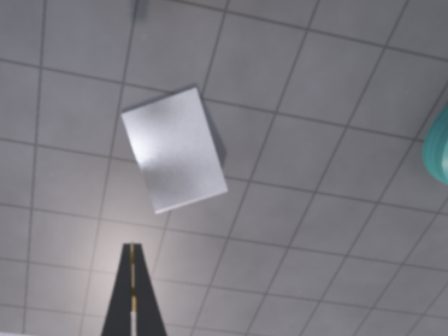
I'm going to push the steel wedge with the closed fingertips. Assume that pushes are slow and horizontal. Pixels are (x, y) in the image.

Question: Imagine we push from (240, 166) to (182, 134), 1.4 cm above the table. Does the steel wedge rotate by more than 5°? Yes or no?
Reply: Yes
